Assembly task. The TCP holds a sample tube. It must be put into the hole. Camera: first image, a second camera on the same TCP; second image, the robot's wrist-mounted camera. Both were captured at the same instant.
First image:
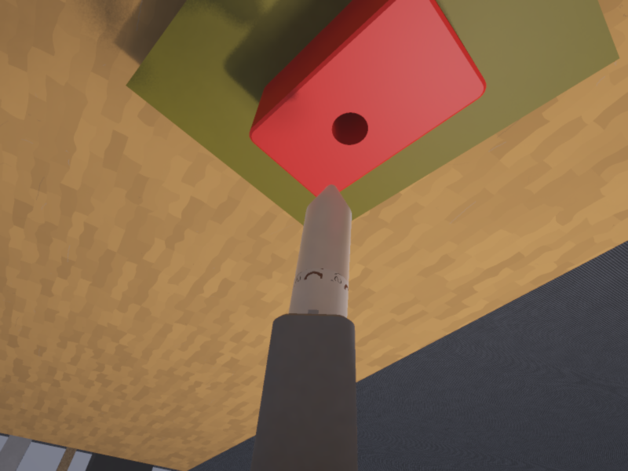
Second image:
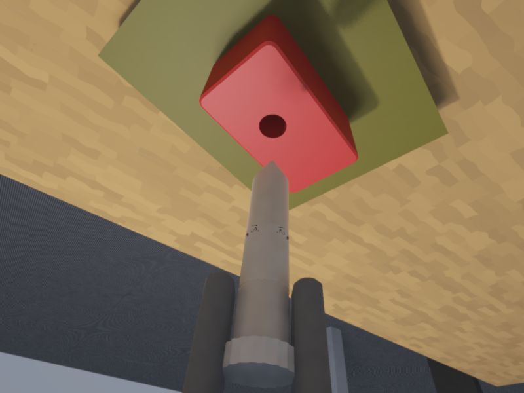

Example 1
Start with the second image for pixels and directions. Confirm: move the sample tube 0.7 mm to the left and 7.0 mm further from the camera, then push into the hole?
Not yet. Swing the sample tube's rear end 2° further from the camera, pivoting on its tip. Then make that move, and push it straight in.
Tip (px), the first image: [331, 188]
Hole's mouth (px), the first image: [349, 129]
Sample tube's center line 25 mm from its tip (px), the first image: [326, 238]
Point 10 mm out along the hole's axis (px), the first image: [350, 141]
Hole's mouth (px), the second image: [272, 126]
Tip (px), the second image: [271, 164]
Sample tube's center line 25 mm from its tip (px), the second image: [269, 201]
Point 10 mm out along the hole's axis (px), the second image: [272, 136]
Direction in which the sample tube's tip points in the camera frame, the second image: [0.06, -0.68, 0.73]
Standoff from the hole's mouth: 43.0 mm
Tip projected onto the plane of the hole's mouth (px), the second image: [274, 115]
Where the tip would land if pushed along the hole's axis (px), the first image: [334, 127]
